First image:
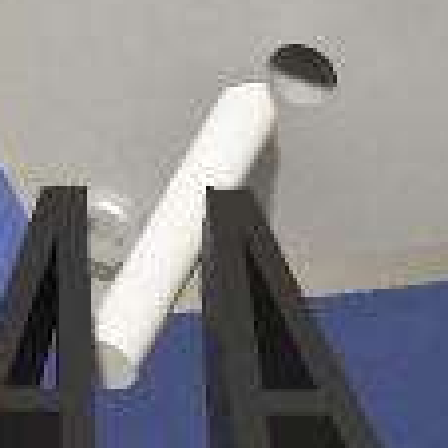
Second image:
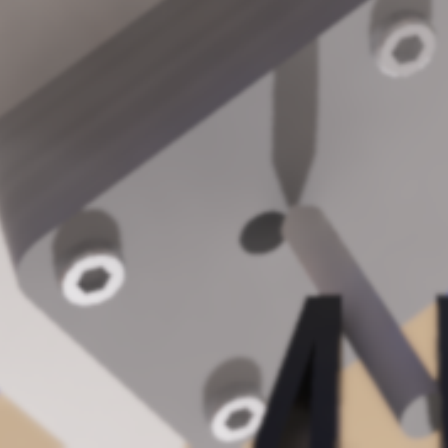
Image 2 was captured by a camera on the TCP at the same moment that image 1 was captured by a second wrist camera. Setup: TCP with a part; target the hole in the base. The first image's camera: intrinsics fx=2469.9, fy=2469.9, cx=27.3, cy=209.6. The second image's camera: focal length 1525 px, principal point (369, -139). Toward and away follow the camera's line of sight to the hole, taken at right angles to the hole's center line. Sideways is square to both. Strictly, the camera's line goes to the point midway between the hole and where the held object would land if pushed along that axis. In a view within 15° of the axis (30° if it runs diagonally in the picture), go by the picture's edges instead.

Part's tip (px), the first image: (260, 88)
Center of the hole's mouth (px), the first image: (301, 74)
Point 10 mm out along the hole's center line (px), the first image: (251, 158)
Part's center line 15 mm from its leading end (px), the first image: (178, 232)
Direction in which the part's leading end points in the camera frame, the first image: [0.41, -0.64, 0.65]
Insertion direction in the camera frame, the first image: [0.40, -0.58, 0.71]
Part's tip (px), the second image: (293, 209)
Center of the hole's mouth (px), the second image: (265, 233)
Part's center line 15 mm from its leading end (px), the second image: (360, 314)
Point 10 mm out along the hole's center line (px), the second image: (305, 310)
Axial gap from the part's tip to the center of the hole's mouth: 0.2 mm
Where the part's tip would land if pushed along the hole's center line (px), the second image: (293, 208)
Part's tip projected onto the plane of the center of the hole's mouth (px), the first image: (261, 86)

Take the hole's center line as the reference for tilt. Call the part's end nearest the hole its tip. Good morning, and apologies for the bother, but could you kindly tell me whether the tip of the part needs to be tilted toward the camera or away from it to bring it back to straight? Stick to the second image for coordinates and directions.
Toward

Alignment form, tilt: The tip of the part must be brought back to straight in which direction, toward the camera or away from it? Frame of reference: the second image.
The tip must be brought back 5° toward the camera.

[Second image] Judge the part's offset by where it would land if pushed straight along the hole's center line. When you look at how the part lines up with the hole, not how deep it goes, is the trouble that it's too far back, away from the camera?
No

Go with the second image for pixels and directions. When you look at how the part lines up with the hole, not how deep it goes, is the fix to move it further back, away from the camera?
Yes

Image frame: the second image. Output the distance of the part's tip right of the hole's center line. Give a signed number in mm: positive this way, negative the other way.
3.2

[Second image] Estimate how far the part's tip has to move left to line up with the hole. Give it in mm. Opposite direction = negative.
3.2

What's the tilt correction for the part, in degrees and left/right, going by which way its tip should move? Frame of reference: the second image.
2° right

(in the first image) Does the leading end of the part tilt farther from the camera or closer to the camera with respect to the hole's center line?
Closer

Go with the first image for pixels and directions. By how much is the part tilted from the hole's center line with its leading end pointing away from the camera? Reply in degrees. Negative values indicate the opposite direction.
-5

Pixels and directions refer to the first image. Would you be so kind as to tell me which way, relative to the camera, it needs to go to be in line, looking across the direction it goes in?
Toward the camera
